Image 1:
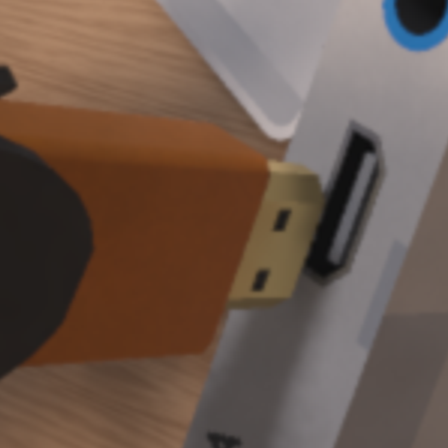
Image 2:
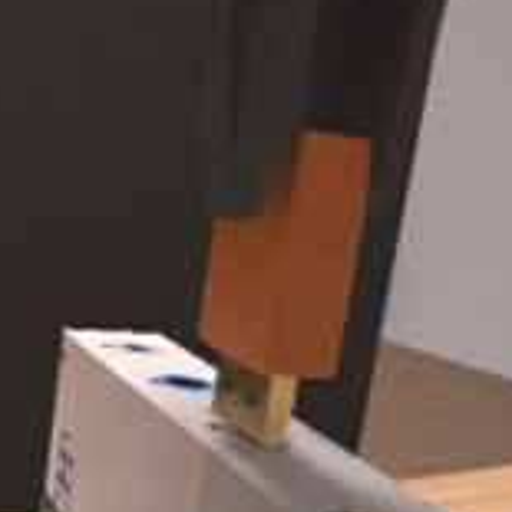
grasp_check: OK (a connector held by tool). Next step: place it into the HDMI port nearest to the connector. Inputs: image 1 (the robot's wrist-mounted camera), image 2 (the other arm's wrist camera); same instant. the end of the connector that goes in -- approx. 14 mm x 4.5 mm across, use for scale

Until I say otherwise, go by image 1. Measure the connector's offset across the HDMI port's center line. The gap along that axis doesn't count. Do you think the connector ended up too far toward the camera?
No
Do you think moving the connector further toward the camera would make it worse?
No
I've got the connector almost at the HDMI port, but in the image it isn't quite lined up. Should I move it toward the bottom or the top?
top
